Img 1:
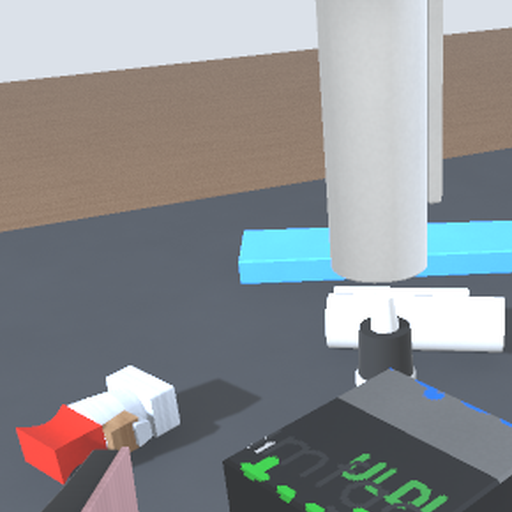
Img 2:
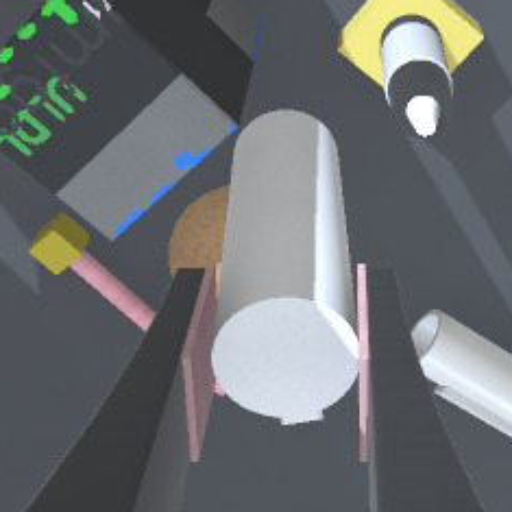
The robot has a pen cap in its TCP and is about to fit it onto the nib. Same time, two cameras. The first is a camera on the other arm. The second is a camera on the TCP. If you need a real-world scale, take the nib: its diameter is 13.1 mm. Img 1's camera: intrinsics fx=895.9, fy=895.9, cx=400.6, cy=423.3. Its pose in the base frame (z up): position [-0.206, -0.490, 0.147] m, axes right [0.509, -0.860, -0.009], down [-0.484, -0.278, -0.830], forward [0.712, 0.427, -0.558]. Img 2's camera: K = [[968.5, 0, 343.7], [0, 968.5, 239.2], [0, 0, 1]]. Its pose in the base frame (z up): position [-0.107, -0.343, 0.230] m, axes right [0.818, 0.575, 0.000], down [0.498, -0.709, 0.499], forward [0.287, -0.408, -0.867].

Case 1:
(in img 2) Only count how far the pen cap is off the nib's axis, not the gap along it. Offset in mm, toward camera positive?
3 mm
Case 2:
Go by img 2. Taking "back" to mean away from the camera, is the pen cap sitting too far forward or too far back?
too far forward
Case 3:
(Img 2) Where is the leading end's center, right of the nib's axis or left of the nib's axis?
Left
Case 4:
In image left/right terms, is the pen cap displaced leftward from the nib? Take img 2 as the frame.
Yes
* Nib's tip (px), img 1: (384, 295)
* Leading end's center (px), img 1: (379, 265)
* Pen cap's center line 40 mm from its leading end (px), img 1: (372, 34)
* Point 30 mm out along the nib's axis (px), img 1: (381, 161)
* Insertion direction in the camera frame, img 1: [0.01, 0.83, 0.56]
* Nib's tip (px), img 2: (425, 126)
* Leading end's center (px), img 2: (286, 157)
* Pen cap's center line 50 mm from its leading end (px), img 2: (286, 322)
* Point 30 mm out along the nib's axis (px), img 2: (439, 199)
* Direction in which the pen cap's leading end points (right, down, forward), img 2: [-0.05, -0.50, 0.87]
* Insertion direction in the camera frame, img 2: [0.00, -0.50, 0.87]
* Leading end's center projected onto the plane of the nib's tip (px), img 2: (291, 115)
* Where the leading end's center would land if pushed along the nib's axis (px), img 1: (381, 352)
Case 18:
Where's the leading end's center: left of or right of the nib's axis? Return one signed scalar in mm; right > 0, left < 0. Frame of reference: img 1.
-1
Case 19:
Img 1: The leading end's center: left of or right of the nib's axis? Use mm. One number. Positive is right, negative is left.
-1
